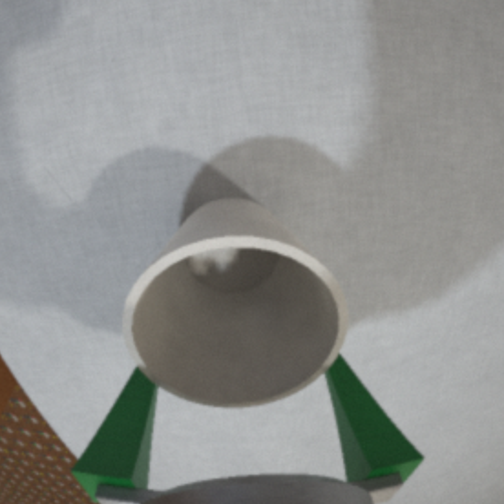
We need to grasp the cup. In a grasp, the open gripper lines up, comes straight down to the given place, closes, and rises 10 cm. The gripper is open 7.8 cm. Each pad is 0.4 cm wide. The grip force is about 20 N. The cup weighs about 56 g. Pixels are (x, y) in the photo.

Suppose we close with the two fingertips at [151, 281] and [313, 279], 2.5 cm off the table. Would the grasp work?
No.
